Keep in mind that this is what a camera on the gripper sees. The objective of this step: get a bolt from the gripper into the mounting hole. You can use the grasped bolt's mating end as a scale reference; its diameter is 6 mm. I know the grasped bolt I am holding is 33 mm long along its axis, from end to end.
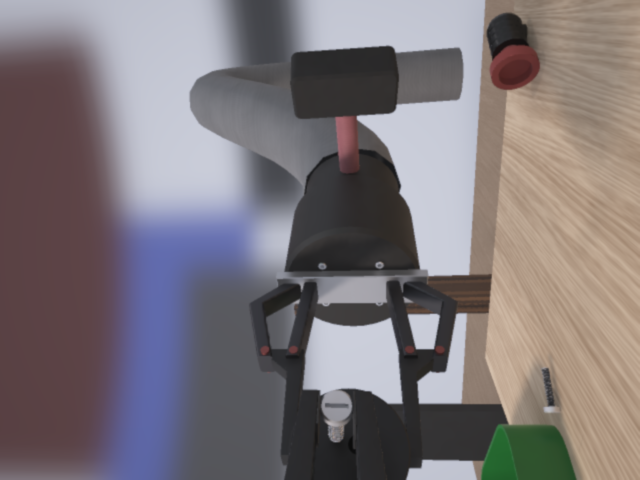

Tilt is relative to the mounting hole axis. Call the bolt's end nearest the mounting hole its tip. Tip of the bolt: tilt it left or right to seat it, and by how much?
Right by 4°
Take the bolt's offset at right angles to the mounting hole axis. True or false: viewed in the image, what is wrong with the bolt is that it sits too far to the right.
False
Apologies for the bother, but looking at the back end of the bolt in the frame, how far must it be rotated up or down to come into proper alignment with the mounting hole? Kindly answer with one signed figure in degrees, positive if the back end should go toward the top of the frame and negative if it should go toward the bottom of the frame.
-2°
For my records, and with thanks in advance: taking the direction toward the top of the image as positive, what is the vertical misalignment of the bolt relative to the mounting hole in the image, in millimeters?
+2.9 mm
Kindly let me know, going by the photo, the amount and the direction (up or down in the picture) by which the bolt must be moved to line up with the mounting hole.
Down, 2.9 mm
